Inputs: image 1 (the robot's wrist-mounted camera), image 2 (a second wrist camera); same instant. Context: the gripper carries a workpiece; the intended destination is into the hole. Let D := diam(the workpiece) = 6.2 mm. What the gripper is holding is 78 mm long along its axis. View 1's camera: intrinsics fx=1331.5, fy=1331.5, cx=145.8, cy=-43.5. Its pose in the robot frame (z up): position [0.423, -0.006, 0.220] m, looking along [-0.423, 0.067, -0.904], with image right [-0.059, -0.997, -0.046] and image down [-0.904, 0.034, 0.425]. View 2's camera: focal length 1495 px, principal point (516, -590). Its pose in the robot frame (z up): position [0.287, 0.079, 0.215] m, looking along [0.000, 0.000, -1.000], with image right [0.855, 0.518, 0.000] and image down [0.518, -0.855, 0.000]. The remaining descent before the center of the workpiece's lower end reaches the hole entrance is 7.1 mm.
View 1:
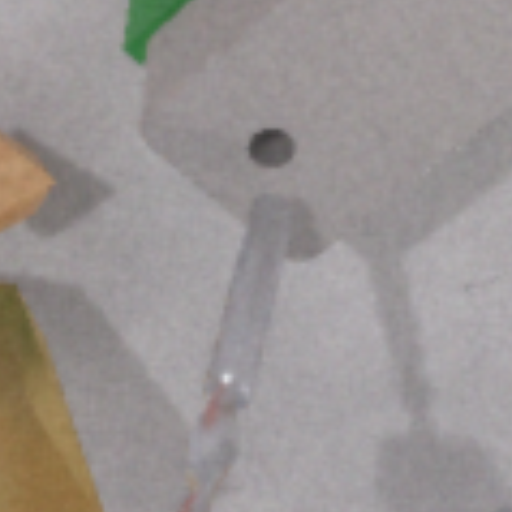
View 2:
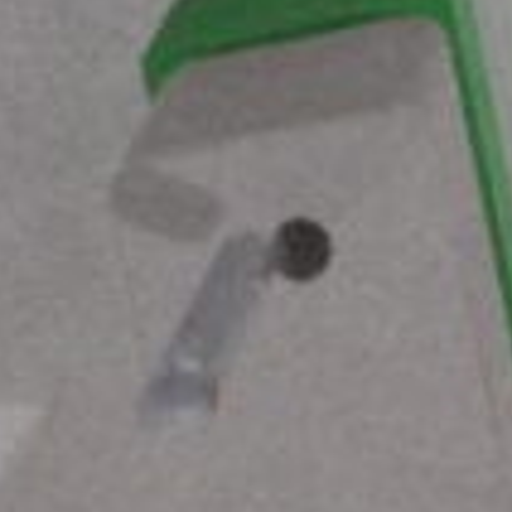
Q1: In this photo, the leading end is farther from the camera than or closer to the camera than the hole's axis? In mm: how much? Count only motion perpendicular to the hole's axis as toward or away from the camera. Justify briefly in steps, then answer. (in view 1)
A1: View 1: leading end at (273, 206), hole at (271, 148)
View 2: leading end at (246, 260), hole at (300, 250)
Let g be the gap along the axis, d the offset away from view 1's camera, and s the offset to the right in view 1
s ≈ -0.4 mm
In view 1 it looks 8.4 mm out along the axis: 0.55 g + 0.83 d = 8.4
In view 2 it looks 2.1 mm out along the axis: 0.5 g - 0.22 d + 0.84 s = 2.1
Solving: g = 7.2 mm, d = 5.3 mm
=> 5.3 mm farther
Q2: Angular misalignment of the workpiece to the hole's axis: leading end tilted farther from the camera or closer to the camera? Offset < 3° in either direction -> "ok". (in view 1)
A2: Closer
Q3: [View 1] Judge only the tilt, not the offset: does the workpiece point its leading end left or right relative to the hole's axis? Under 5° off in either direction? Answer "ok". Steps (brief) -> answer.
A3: Leading end at (273, 206)
30 mm back along its center line: (234, 366)
If it were straight, that would be at (282, 351)
The difference has a component of 49.7 px left
At about 8.04 px/mm, that's 49.7 / 8.04 = 6.2 mm
Its rear end leans asin(6.2 / 30) = 12° that way, so its leading end points right
=> Right
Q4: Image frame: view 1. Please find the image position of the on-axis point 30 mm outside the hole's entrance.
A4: (280, 279)
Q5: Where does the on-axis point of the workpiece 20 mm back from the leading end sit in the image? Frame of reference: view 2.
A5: (212, 333)
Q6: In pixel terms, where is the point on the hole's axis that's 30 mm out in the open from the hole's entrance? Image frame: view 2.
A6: (251, 441)
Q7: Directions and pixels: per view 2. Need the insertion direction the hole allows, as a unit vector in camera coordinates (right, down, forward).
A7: [0.00, 0.00, 1.00]
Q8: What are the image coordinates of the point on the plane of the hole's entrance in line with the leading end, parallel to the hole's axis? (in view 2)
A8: (258, 223)
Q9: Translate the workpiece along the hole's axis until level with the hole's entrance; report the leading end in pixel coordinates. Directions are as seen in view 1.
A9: (271, 178)
